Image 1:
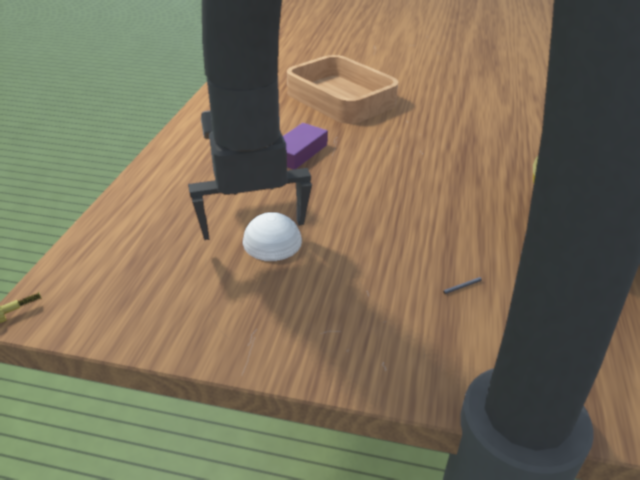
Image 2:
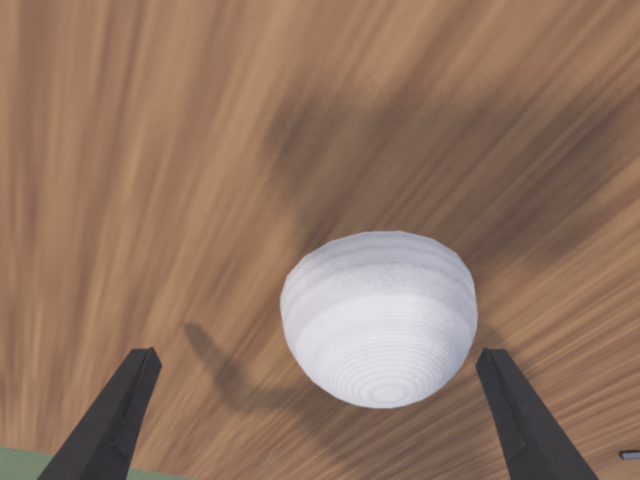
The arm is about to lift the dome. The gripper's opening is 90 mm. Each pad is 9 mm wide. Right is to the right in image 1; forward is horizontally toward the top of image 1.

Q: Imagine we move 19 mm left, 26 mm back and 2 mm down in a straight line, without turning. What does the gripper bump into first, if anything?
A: The dome
